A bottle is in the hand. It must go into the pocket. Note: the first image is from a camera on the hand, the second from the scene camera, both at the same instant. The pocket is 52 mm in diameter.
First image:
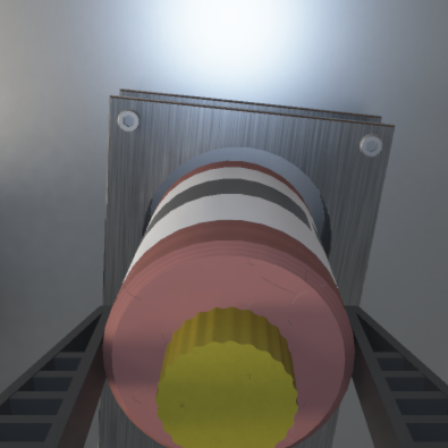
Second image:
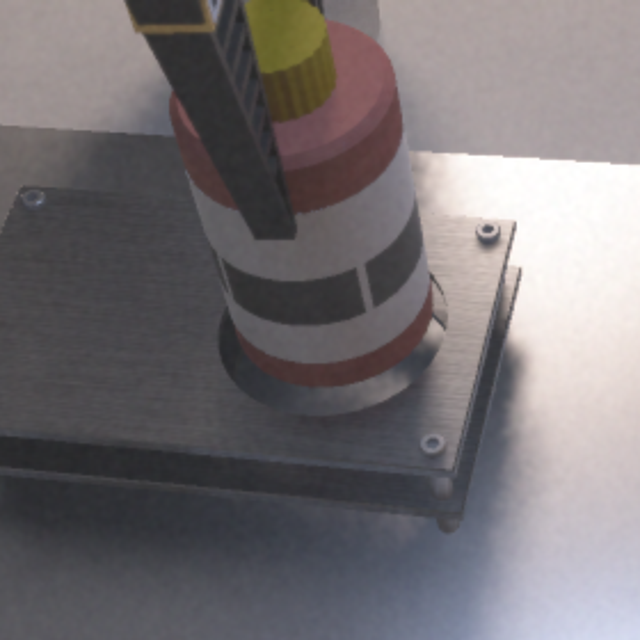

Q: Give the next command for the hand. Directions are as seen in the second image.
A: It's lined up and straight, so guide it straight in.
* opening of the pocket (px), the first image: (237, 241)
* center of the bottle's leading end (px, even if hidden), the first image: (232, 239)
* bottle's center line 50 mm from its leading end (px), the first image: (229, 322)
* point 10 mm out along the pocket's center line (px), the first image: (237, 254)
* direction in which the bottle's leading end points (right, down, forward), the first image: [0.02, -0.35, 0.94]
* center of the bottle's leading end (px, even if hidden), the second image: (336, 317)
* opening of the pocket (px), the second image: (332, 324)
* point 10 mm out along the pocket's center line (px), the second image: (324, 294)
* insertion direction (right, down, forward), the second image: [0.09, 0.56, 0.82]
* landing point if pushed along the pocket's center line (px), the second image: (337, 320)
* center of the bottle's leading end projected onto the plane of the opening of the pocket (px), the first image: (232, 238)

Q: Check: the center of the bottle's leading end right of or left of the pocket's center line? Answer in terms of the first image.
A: left
